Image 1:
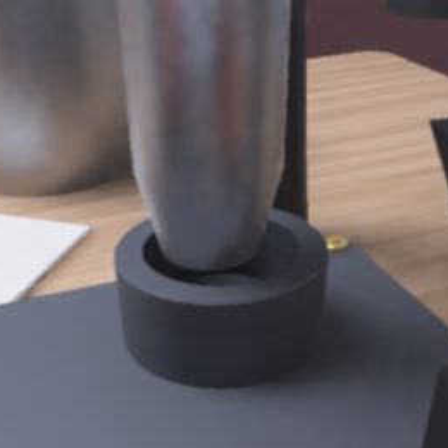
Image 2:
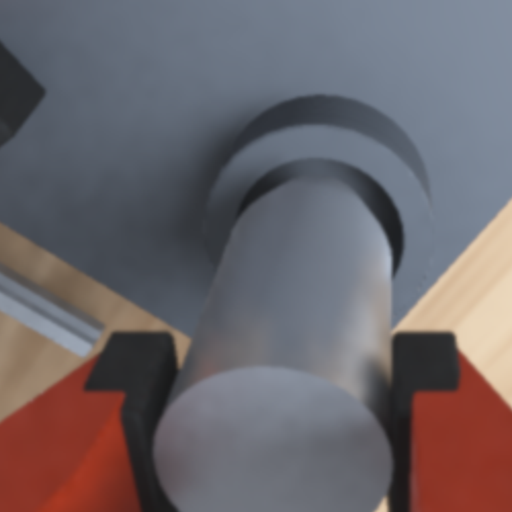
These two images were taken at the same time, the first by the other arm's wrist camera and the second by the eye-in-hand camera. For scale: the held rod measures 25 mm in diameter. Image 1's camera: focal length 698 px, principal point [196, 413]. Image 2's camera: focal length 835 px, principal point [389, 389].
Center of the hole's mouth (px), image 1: [220, 246]
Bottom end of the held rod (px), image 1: [210, 246]
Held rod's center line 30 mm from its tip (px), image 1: [205, 66]
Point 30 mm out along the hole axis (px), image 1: [217, 71]
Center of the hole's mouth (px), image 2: [319, 241]
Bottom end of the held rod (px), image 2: [316, 224]
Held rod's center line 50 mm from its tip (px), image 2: [286, 394]
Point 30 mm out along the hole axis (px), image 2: [305, 329]
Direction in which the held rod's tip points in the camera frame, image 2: [0.00, -0.56, 0.83]
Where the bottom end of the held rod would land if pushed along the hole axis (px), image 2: [317, 220]
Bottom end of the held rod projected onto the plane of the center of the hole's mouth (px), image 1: [210, 255]
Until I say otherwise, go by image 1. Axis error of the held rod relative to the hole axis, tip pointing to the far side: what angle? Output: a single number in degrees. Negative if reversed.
0
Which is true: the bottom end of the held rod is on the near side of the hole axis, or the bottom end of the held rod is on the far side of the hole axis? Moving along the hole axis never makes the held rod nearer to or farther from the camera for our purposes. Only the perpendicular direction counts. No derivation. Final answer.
Near side
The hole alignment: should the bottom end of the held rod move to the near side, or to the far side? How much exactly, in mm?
Far side, 3 mm
